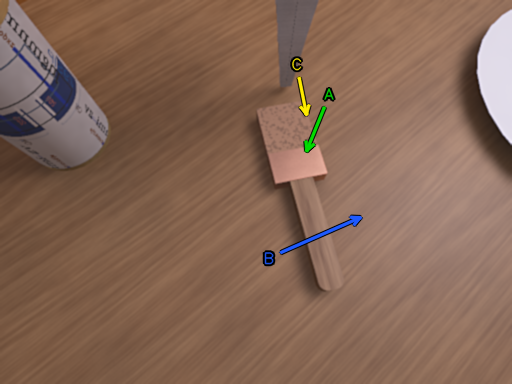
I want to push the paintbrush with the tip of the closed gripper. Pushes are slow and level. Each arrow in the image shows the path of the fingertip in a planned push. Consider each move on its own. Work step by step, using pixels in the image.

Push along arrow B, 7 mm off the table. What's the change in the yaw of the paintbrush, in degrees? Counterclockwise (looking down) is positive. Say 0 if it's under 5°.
Center of mass: (298, 175)
Path: (281, 252) to (360, 217)
Looking along the push, its line passes 50 mm right of the center of mass.
Pushing on the right turns it counterclockwise.
Answer: 33

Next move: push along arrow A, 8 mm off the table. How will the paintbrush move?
Center of mass: (298, 175)
Path: (324, 107) to (306, 150)
Looking along the push, its line passes 1 mm right of the center of mass.
The fingertip meets that side 55° from head-on, so it slides along it, and the force ends up right of the center of mass.
That turns it counterclockwise.
Answer: It slides, and turns counterclockwise by about 10° (seen from above).
